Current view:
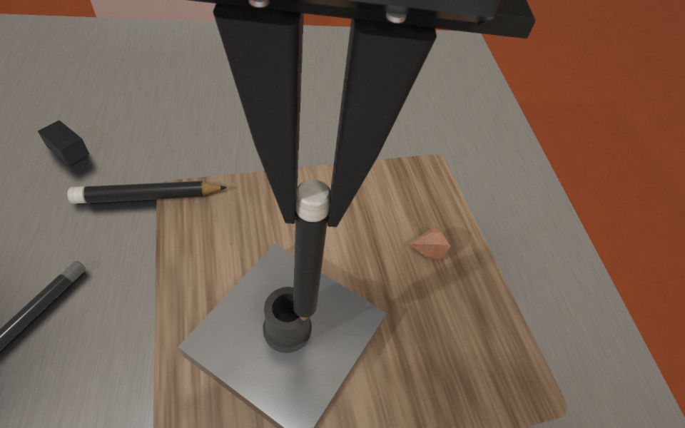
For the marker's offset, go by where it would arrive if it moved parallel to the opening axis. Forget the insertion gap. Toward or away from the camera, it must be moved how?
Away from the camera

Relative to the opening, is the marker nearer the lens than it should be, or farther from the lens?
Nearer

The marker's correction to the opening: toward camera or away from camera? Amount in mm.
Away from camera, 9.4 mm.

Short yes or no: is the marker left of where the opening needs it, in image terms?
No

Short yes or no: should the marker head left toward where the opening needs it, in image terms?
Yes
